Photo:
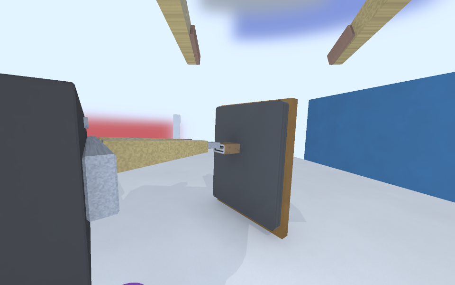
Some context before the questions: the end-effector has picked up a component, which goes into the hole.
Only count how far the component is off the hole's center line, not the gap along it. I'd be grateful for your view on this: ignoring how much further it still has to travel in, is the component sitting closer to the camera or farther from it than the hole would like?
farther

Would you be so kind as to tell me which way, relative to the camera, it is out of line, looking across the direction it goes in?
Away from the camera

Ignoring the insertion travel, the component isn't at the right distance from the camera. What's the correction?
Bring it closer to the camera.

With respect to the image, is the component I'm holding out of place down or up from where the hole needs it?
up
